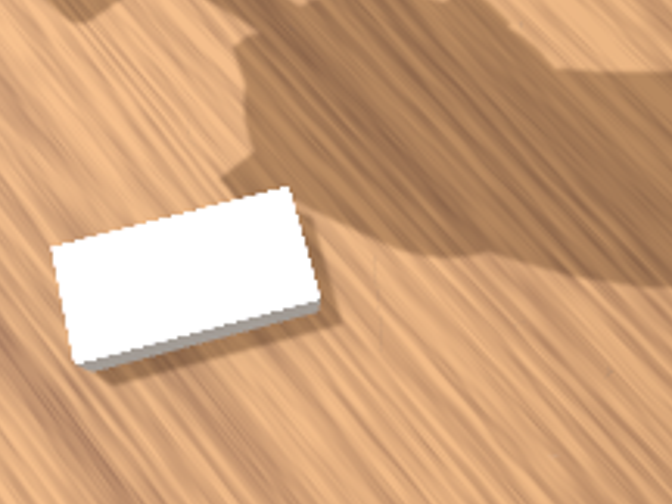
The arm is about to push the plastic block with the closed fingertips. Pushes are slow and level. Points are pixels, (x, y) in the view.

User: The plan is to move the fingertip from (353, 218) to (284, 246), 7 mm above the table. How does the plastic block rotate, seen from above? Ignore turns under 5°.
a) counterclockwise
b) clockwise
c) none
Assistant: c
